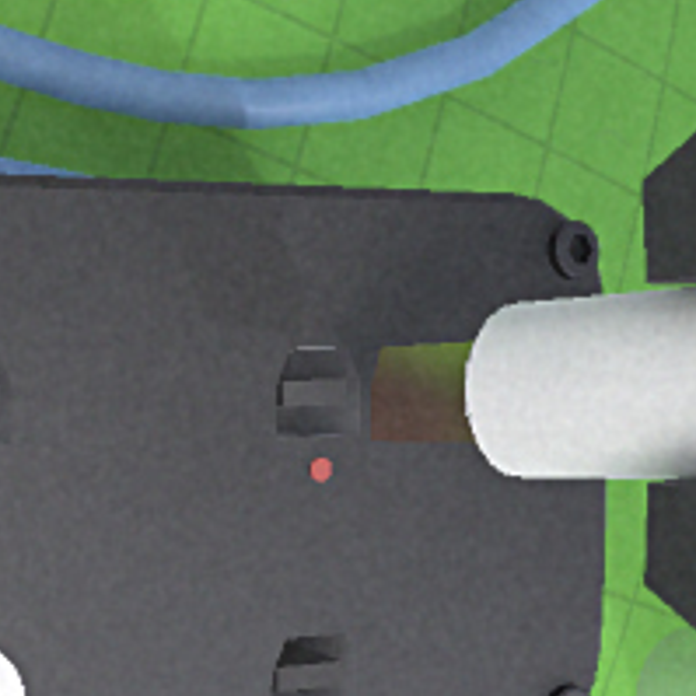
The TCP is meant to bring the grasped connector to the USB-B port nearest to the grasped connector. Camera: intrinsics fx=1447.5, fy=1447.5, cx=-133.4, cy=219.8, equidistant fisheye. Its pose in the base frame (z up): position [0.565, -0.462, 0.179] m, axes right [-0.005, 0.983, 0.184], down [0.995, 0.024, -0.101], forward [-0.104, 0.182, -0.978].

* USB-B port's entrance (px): [319, 392]
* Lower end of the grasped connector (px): [403, 393]
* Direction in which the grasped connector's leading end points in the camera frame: [-0.42, 0.11, 0.90]
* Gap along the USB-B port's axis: 12.4 mm
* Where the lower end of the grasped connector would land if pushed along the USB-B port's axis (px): [329, 392]
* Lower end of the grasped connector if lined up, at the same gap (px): [392, 393]

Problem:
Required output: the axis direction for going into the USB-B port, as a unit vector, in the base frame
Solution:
[0.00, 0.00, -1.00]

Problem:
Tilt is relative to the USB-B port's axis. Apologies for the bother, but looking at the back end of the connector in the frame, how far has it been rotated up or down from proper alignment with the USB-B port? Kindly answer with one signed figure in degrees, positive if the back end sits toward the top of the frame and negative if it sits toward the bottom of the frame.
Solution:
+2°

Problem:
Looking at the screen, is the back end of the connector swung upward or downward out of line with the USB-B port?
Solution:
upward

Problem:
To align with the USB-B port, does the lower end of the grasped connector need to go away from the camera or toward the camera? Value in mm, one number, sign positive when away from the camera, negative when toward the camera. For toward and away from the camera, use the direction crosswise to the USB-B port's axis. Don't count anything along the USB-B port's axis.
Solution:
-1.0

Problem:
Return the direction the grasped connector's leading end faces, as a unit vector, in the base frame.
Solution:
[0.02, -0.24, -0.97]

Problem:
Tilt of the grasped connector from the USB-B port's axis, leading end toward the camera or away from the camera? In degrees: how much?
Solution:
Toward, 14 deg

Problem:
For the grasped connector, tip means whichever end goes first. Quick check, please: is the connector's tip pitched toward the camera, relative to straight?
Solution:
Yes

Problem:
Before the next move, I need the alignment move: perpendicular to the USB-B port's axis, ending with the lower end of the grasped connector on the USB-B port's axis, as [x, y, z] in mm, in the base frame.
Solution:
[0.0, -1.0, 0.0]
